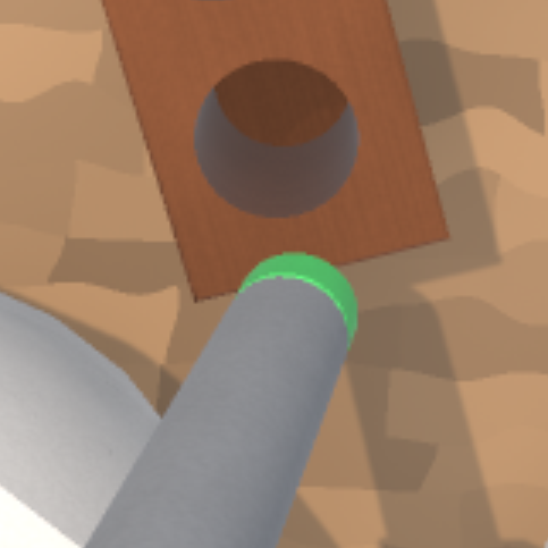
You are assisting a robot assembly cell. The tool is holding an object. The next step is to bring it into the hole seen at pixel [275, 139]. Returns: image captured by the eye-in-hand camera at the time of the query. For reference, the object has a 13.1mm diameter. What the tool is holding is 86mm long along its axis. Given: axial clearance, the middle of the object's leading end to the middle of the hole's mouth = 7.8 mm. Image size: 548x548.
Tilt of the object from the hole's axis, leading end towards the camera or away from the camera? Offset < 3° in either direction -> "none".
none
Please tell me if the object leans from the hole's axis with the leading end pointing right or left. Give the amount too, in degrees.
9° right
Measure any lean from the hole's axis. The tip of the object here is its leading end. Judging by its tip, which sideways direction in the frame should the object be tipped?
Left
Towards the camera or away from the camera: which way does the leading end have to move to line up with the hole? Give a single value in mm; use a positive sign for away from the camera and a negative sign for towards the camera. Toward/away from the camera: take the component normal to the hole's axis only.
-16.6
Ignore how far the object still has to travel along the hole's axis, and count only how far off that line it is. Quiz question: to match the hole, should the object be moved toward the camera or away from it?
Toward it
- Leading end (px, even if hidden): (299, 307)
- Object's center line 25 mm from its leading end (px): (255, 399)
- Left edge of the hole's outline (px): (194, 134)
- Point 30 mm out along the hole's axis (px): (266, 217)
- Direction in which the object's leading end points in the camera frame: [0.27, -0.27, 0.92]
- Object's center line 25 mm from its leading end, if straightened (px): (295, 399)
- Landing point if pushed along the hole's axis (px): (300, 283)
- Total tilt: 9°
